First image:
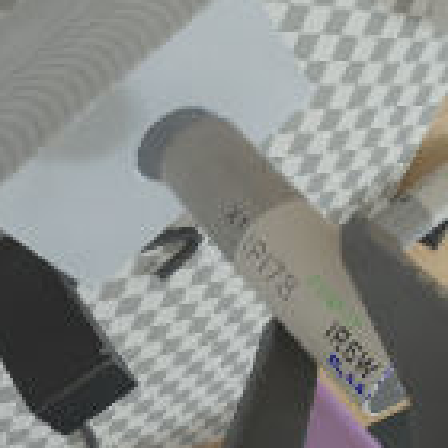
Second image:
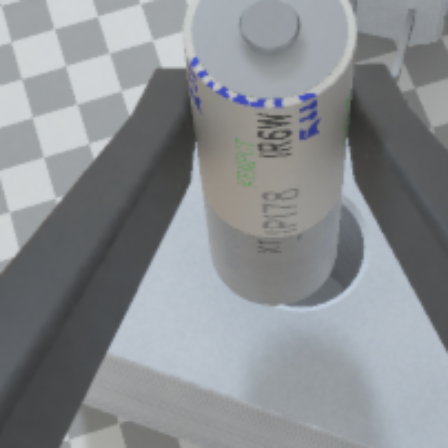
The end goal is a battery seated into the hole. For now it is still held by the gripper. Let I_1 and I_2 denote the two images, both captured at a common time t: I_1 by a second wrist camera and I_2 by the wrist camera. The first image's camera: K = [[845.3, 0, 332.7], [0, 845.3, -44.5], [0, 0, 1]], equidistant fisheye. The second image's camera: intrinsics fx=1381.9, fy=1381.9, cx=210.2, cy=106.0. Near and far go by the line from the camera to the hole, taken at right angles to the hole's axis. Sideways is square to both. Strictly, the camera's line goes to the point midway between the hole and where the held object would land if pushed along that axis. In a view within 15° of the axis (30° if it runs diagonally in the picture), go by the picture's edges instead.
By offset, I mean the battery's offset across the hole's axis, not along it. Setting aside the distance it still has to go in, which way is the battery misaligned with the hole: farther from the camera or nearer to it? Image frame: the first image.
Nearer
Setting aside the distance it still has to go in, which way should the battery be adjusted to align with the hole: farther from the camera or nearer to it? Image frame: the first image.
Farther
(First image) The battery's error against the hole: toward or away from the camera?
Toward
